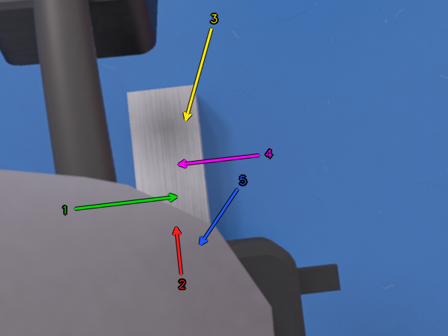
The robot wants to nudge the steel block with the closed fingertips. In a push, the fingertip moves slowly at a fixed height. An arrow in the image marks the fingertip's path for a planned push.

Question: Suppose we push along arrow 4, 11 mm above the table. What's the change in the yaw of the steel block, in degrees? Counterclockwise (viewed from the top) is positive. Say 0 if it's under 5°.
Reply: 0
